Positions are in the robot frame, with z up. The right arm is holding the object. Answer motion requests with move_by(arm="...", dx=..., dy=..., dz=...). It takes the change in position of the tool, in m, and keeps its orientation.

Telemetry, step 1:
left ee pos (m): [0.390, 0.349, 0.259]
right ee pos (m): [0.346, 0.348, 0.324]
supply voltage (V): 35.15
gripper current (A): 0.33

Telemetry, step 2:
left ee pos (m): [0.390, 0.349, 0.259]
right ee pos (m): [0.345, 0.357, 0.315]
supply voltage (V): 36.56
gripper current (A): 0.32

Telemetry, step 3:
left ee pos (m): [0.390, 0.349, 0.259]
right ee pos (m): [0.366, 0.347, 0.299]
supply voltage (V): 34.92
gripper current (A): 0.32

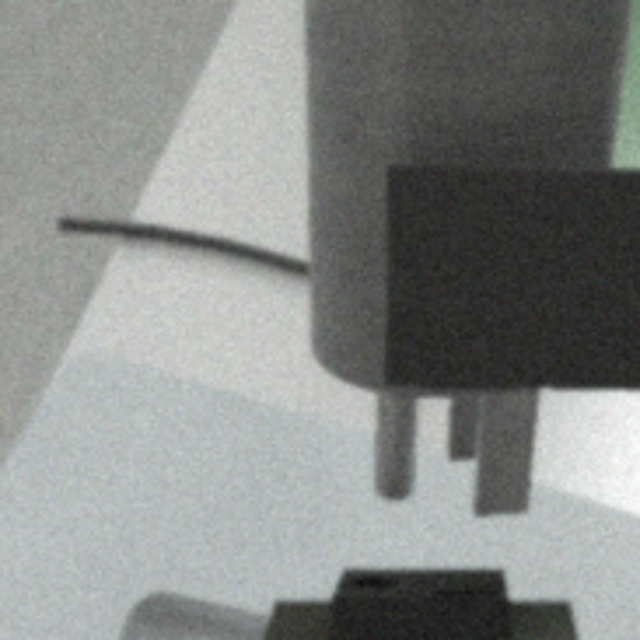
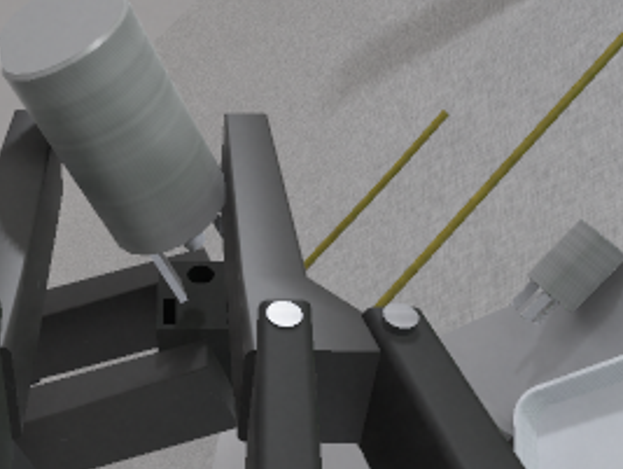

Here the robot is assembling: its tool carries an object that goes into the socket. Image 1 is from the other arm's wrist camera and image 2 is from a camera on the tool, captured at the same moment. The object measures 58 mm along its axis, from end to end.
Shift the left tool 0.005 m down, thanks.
move_by(arm="left", dx=0.000, dy=0.000, dz=-0.005)
